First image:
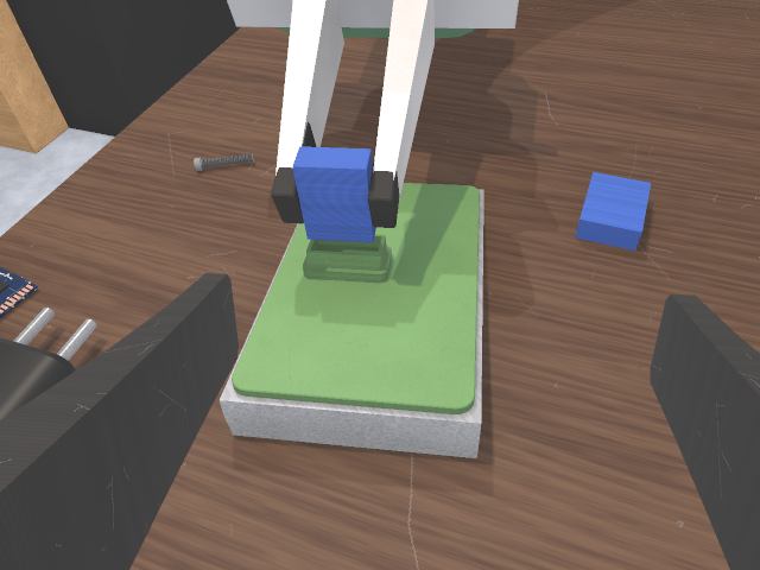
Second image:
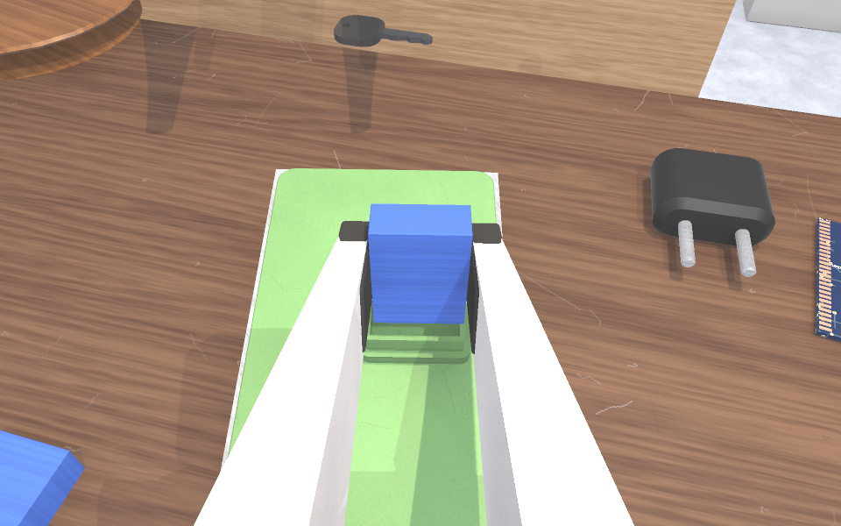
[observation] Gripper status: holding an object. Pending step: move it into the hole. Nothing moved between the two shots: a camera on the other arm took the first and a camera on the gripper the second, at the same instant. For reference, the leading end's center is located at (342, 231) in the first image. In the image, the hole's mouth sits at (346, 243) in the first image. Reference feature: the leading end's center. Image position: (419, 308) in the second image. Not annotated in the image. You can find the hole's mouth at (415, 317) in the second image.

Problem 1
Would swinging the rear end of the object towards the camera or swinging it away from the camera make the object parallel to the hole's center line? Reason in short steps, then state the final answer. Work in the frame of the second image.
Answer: Leading end at (419, 308)
30 mm back along its center line: (420, 226)
If it were straight, that would be at (420, 244)
The difference has a component of 18.9 px away from the camera
At about 3.5 px/mm, that's 18.9 / 3.5 = 5.4 mm
Its rear end leans asin(5.4 / 30) = 10° that way, so its leading end points towards the camera
So: Towards
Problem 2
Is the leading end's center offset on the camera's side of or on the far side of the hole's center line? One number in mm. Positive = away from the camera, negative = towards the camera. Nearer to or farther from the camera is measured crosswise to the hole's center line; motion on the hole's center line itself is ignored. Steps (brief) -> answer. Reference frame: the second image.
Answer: The second image: leading end at (419, 308), hole at (415, 317)
The first image: leading end at (342, 231), hole at (346, 243)
Let g be the gap along the axis, d the offset away from the second image's camera, and s the offset to the right in the second image
s ≈ 1.0 mm
In the second image it looks 2.4 mm out along the axis: 0.48 g + 0.88 d - 0.01 s = 2.4
In the first image it looks 4.4 mm out along the axis: 0.82 g - 0.55 d + 0.13 s = 4.4
Solving: g = 5.2 mm, d = -0.1 mm
So: -0.1
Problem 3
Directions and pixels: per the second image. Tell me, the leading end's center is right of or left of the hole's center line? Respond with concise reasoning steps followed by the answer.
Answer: Leading end at (419, 308), hole at (415, 317)
Gap along the axis ≈ 5.1 mm
Pushed straight in, it lands at (419, 317)
Its miss has a component of 3.8 px right
Scale that way ≈ 3.63 px/mm
Offset = 3.8 / 3.63 = 1.0 mm
So: Right
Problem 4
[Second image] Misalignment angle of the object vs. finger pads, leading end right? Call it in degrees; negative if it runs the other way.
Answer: 0
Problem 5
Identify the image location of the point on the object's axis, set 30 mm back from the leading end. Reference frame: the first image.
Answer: (333, 163)
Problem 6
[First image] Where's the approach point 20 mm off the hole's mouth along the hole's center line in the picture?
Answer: (342, 195)
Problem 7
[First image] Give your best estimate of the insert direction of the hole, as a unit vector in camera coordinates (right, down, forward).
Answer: [0.03, 0.78, 0.63]
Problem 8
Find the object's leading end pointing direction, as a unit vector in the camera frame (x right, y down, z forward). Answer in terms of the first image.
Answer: [0.06, 0.65, 0.75]
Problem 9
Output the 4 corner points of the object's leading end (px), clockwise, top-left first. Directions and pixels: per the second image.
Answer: (376, 293), (462, 294), (463, 324), (374, 323)
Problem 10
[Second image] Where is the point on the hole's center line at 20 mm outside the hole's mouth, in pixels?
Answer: (415, 279)
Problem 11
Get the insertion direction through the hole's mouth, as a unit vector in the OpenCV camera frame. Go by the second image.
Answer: [-0.01, 0.55, 0.84]
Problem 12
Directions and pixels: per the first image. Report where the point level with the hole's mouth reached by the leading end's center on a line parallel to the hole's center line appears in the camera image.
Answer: (343, 242)
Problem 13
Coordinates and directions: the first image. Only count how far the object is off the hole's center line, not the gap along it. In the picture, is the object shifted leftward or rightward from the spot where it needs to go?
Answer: It's shifted leftward.
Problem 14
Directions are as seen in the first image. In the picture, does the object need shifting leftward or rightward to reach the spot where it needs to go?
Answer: It needs shifting rightward.
